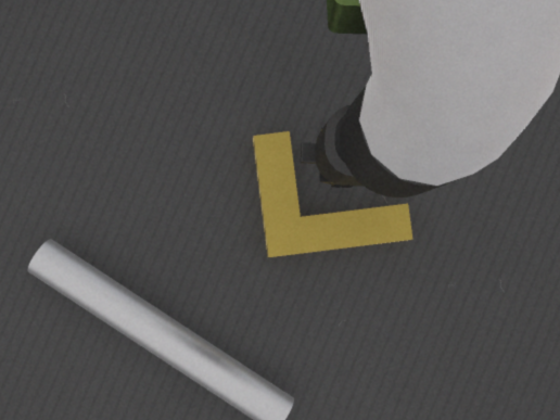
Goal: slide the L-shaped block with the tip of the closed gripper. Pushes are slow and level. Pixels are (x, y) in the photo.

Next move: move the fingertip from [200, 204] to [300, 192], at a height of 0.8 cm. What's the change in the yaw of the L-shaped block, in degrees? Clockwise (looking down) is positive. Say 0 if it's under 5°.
15
